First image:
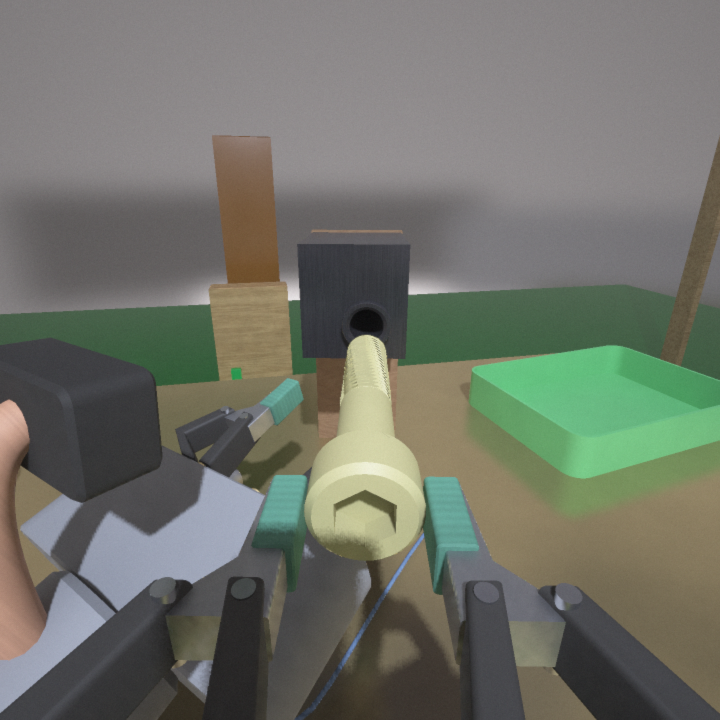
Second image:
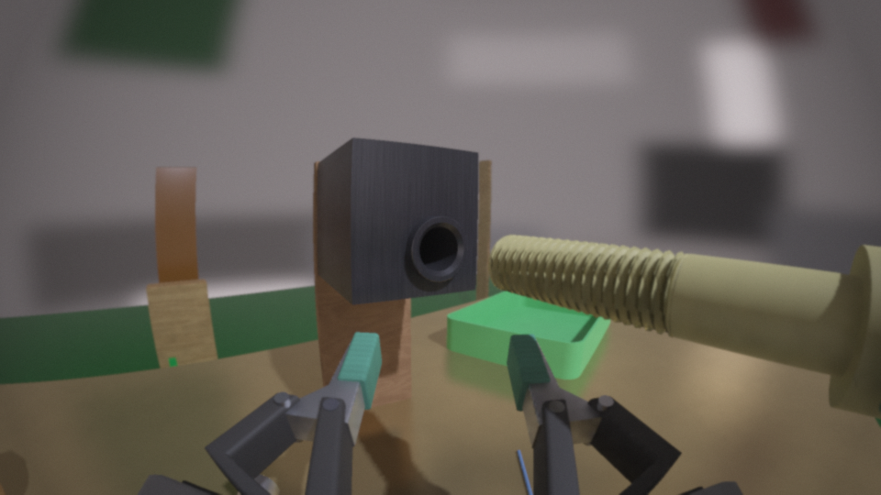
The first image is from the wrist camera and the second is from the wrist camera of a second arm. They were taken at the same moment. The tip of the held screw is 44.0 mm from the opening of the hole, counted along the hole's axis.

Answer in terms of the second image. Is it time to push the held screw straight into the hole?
Yes. It's lined up and straight, so push it straight in.
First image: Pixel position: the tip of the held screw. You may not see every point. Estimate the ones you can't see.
[366, 352]
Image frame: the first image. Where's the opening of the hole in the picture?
[366, 327]
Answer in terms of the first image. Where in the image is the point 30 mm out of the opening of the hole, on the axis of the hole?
[366, 343]
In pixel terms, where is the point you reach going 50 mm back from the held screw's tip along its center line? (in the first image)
[366, 396]
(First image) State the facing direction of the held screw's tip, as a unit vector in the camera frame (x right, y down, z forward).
[0.02, -0.36, 0.93]
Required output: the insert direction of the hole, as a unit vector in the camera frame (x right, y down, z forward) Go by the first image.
[0.02, -0.36, 0.93]
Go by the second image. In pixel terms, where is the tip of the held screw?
[508, 262]
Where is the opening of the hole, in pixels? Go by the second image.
[441, 249]
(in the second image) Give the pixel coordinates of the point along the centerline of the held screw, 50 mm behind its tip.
[642, 288]
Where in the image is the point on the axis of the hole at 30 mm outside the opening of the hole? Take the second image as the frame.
[483, 257]
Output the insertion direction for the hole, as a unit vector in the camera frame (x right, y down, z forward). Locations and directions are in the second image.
[-0.52, -0.09, 0.85]
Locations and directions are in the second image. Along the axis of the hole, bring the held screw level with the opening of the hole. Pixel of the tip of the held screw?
[441, 250]
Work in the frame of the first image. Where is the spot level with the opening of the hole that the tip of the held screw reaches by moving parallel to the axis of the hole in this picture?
[366, 327]
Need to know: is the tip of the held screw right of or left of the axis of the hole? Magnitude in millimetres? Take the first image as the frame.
0.0 mm
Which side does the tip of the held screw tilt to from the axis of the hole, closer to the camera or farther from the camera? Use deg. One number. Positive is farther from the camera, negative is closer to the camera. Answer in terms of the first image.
0.0
